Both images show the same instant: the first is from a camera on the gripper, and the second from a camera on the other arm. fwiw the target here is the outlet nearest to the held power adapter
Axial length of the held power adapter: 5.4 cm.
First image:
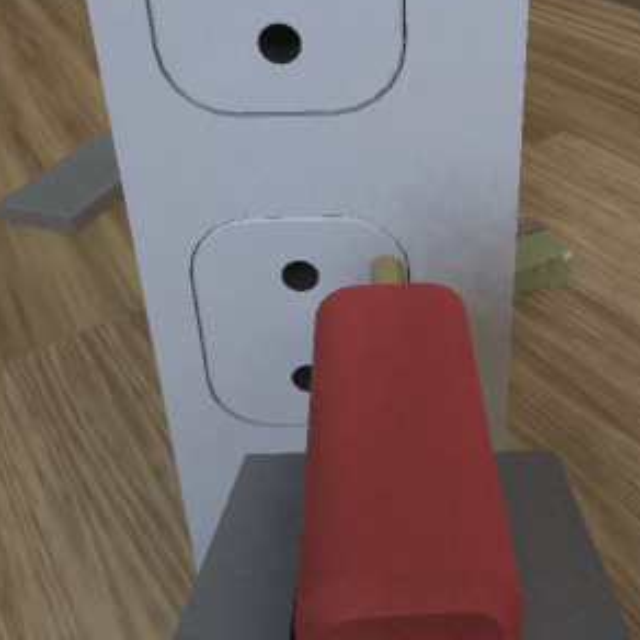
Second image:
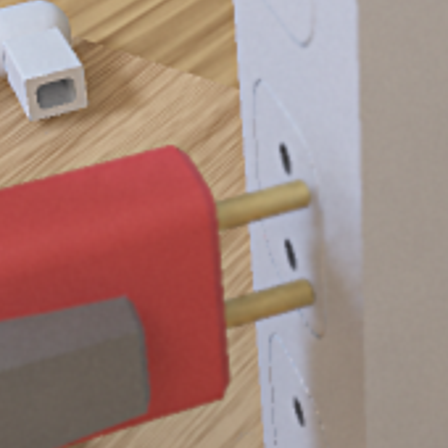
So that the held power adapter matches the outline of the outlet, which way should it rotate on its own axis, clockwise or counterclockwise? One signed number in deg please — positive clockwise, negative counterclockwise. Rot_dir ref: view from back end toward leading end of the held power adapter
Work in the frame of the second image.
-0.9
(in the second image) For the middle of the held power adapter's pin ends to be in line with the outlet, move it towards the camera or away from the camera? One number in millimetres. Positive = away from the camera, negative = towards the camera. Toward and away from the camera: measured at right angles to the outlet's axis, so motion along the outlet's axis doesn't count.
+10.8
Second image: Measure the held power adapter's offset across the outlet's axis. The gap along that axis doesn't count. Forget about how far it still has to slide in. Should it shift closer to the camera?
No
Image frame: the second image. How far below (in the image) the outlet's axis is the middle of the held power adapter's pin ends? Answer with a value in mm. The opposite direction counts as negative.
+5.9
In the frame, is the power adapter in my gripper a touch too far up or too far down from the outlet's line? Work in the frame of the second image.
down
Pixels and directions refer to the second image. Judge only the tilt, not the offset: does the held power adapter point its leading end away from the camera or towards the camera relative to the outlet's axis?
away
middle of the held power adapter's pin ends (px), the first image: (386,319)
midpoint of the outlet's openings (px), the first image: (304,329)
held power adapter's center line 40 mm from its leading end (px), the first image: (401,587)
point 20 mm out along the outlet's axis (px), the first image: (287,437)
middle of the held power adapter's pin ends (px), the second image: (308,242)
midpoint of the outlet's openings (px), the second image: (288,207)
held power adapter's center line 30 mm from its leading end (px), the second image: (120,295)
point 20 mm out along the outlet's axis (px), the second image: (168,236)
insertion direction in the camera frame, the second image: [0.97, -0.20, 0.16]
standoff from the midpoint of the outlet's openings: 1.1 mm
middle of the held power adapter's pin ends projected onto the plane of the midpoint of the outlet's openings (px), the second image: (315,240)
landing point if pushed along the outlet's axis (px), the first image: (386,314)
